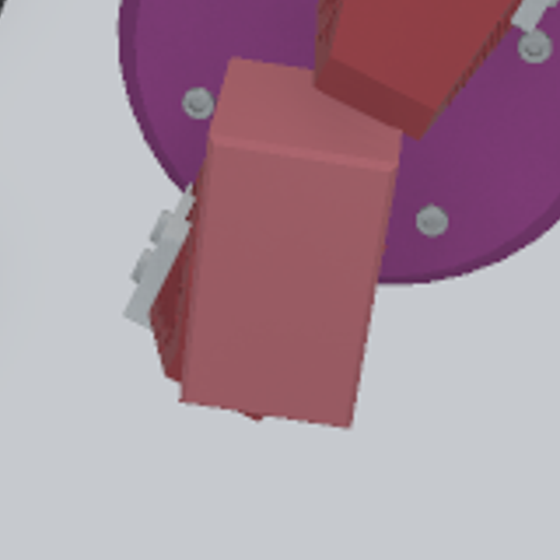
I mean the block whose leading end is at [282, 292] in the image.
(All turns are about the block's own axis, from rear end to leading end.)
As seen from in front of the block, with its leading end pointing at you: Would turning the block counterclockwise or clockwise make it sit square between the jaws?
Clockwise

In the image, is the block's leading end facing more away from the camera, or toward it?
Toward
